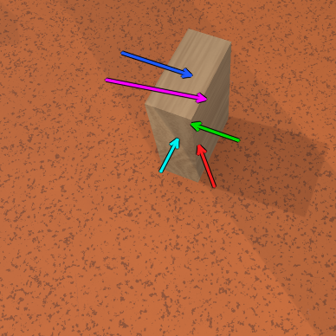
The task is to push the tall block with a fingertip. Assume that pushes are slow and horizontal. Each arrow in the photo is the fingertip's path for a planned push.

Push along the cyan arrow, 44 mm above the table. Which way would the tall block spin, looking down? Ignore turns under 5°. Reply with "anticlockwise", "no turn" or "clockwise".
no turn
